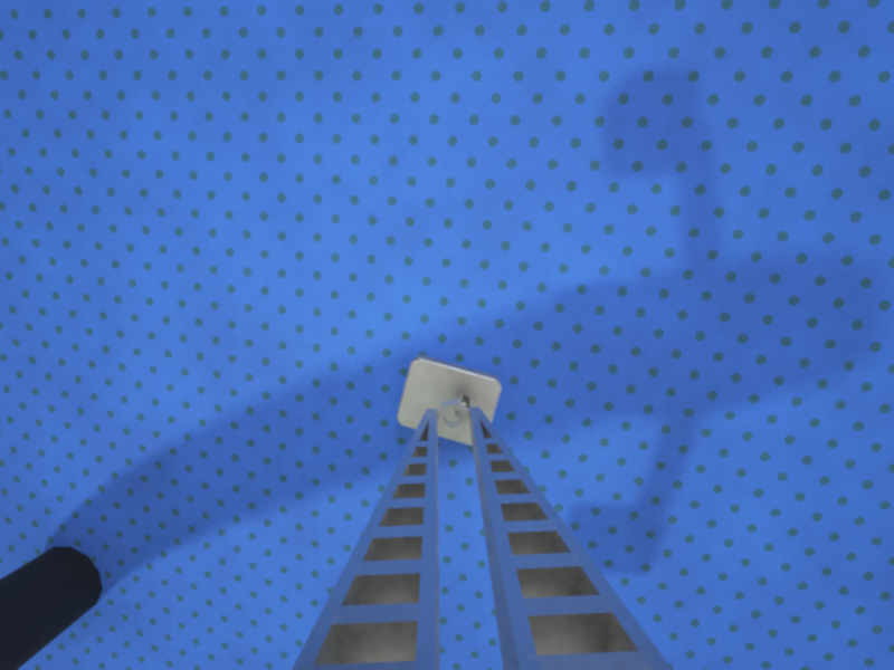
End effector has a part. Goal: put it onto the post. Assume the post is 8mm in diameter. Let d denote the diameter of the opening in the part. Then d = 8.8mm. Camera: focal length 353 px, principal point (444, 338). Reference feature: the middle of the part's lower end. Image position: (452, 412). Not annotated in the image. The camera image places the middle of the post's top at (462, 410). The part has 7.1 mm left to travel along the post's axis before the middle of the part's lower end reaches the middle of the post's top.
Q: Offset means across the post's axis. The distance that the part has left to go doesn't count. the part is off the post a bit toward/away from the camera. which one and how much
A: toward, 0.8 mm
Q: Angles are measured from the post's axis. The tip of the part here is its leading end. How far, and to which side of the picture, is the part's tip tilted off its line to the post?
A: 7° to the left
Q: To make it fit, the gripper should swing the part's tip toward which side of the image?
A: Right
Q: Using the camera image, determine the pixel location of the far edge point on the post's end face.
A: (461, 418)
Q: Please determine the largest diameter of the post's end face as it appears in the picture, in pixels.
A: 16 px
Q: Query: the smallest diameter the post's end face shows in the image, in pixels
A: 15 px
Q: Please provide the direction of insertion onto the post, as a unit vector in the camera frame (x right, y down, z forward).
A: [0.09, -0.13, 0.99]
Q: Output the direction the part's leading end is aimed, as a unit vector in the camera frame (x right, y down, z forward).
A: [-0.01, -0.20, 0.98]
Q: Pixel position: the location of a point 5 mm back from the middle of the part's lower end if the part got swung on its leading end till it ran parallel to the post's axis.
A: (452, 416)
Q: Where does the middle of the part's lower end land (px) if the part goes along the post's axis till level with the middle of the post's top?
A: (453, 407)
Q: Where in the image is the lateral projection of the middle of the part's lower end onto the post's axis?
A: (461, 416)
